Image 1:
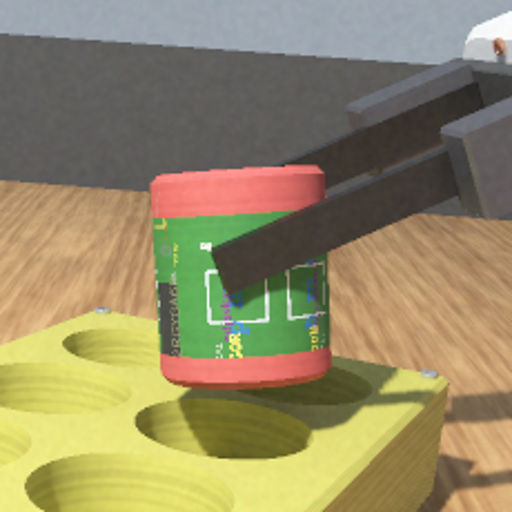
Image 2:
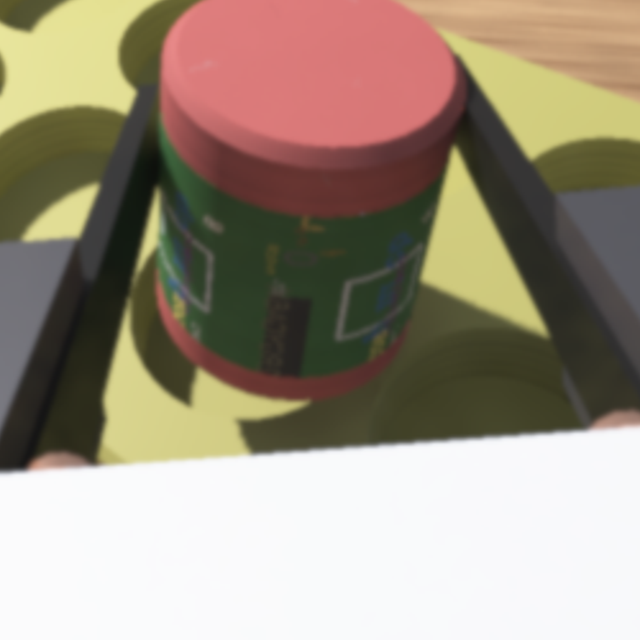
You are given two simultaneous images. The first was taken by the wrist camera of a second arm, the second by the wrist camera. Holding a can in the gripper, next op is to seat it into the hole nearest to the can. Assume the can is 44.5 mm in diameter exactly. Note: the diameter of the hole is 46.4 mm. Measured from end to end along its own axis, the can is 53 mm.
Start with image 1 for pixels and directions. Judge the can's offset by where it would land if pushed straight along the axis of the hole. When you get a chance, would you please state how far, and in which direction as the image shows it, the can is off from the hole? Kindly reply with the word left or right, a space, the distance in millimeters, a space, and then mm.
right 4 mm
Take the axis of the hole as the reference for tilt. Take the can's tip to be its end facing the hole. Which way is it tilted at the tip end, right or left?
right
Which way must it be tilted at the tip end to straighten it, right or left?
left
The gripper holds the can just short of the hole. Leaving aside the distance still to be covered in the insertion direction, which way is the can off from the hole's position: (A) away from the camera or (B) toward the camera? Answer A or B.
A
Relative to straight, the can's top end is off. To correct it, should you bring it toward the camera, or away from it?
toward
